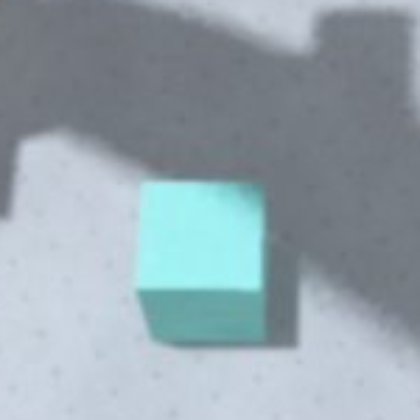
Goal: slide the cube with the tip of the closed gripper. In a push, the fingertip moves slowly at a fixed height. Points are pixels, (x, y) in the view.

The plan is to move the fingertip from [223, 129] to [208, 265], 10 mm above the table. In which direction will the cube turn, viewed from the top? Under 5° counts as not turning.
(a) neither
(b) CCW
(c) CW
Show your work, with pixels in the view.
In the view, it goes mostly down.
The center of mass is at [205, 264]. Projected to the push's height, it's at [208, 279].
The push's line passes through the center of mass.
Pushing down, through the center of mass, slides it with almost no turn.
Answer: a
